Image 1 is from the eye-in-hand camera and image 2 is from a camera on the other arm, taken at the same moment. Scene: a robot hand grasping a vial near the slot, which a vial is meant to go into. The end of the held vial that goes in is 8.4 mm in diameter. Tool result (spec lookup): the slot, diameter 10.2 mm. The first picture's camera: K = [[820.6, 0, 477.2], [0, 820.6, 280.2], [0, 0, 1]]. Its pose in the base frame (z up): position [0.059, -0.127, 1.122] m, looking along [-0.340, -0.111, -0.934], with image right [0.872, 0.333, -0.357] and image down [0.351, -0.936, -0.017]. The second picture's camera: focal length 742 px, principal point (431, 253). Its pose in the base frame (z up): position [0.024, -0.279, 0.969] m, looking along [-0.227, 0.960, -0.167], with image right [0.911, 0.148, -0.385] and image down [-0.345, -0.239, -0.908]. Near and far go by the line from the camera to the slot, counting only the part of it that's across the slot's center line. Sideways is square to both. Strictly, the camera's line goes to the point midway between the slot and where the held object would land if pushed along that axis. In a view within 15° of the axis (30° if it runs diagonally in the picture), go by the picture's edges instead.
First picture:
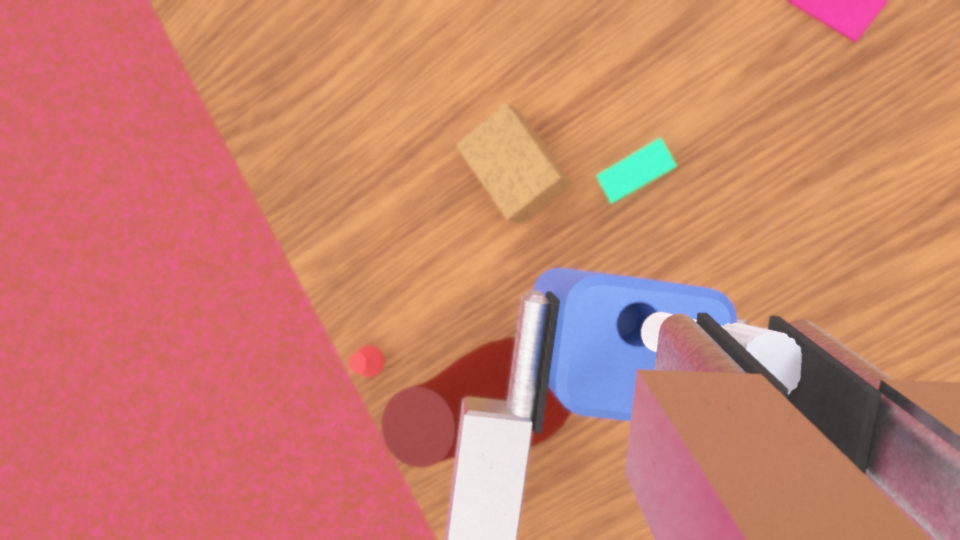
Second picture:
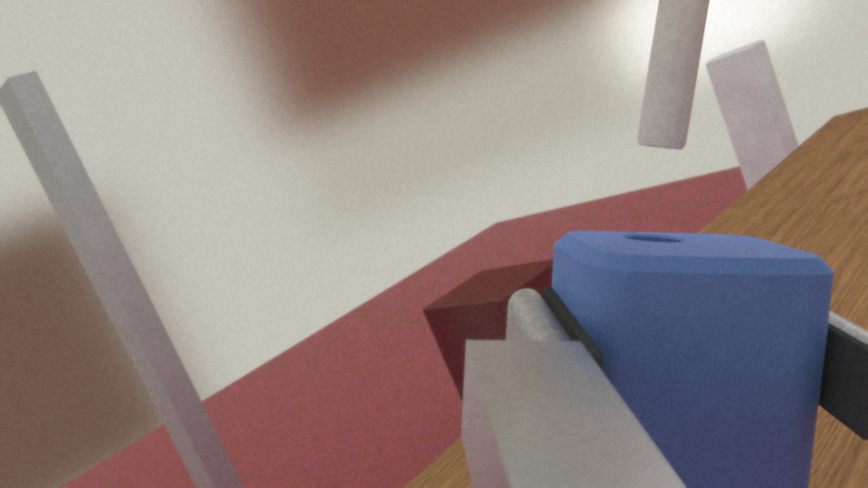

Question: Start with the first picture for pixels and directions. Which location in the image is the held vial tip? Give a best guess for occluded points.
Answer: (659, 331)
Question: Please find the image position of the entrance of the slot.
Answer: (639, 324)
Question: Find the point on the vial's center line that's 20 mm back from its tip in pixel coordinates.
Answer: (698, 343)
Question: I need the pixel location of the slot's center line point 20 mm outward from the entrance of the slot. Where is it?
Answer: (664, 334)
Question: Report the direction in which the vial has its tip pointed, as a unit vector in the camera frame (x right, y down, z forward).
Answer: [-0.14, -0.05, 0.99]
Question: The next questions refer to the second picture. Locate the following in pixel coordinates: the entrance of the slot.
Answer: (653, 238)
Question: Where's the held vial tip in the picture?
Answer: (660, 147)
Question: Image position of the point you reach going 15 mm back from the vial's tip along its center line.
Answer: (674, 60)
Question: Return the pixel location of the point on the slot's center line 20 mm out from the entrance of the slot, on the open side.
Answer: (662, 124)
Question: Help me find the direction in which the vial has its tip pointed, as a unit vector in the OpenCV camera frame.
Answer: [-0.12, 0.98, 0.14]
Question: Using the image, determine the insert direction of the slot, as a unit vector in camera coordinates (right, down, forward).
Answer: [-0.03, 0.99, 0.16]
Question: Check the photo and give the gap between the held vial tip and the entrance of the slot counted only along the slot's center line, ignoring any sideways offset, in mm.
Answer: 16.1 mm
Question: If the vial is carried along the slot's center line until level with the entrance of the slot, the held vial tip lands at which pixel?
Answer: (653, 237)
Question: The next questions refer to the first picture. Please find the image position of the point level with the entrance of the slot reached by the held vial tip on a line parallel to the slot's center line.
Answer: (639, 324)
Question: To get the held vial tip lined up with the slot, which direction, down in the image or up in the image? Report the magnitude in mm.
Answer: down, 0.1 mm
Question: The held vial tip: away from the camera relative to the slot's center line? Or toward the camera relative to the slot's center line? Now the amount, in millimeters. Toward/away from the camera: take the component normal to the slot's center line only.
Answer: toward, 0.1 mm
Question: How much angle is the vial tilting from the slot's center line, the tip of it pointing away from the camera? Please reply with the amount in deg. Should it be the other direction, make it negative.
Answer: -4.8
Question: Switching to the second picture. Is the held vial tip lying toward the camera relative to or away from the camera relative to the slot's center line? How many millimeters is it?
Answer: away, 0.1 mm
